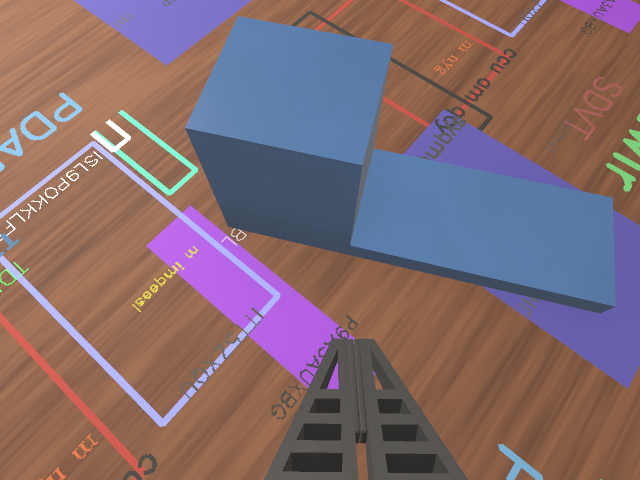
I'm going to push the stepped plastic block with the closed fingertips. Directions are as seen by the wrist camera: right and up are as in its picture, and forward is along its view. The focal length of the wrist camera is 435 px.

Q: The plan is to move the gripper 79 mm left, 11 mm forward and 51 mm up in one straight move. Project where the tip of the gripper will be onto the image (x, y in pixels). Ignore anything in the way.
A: (117, 186)

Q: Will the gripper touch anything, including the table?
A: No
